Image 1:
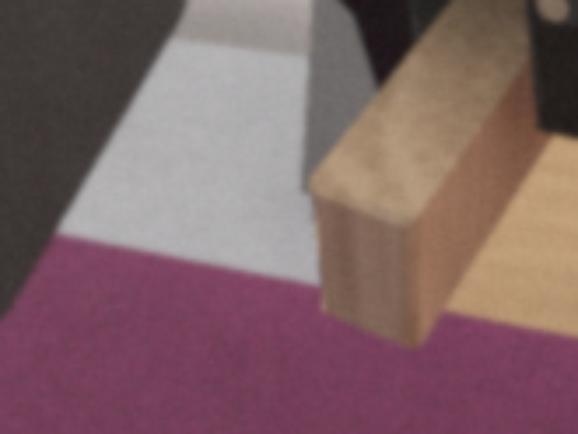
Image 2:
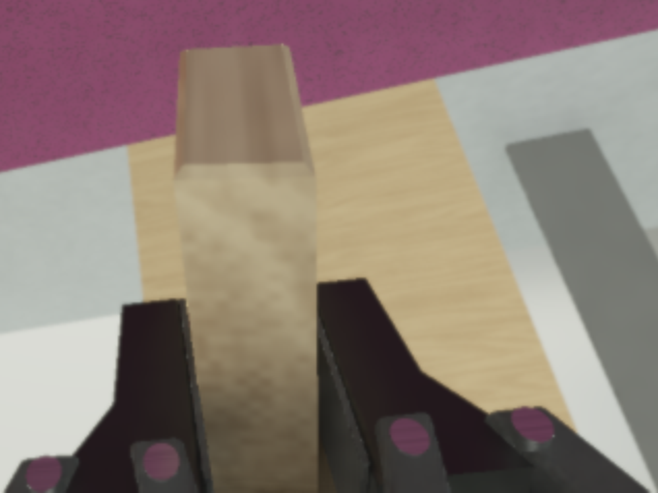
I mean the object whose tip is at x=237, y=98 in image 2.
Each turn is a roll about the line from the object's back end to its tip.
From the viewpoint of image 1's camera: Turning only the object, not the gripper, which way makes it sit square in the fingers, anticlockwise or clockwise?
Anticlockwise

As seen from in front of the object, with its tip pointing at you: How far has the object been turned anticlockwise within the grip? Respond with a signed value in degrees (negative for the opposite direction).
-8.2

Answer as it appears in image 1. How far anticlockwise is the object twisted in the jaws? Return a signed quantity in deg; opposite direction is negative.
-8.2

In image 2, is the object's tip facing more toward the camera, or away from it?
Toward
